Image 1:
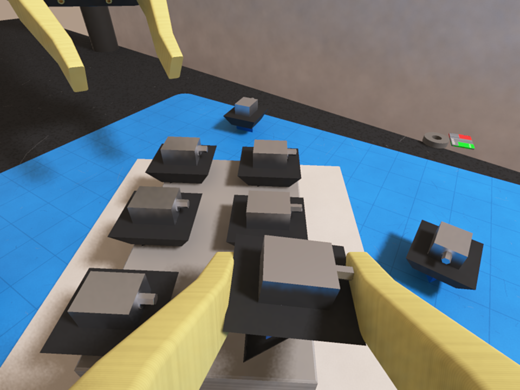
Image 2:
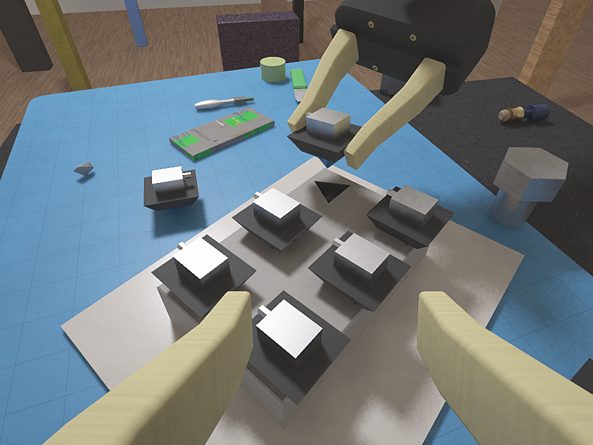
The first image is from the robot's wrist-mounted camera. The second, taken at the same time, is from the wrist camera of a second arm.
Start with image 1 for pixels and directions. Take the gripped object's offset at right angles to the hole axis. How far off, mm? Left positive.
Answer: -7 mm
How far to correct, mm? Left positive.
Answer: 7 mm
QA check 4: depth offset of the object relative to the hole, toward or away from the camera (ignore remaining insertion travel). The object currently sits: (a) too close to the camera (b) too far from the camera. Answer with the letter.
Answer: a
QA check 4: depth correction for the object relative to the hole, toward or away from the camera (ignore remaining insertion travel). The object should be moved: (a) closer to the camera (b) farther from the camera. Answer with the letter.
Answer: b
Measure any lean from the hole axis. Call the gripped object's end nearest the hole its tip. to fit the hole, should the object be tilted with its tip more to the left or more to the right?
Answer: right
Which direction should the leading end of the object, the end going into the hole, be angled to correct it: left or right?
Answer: right
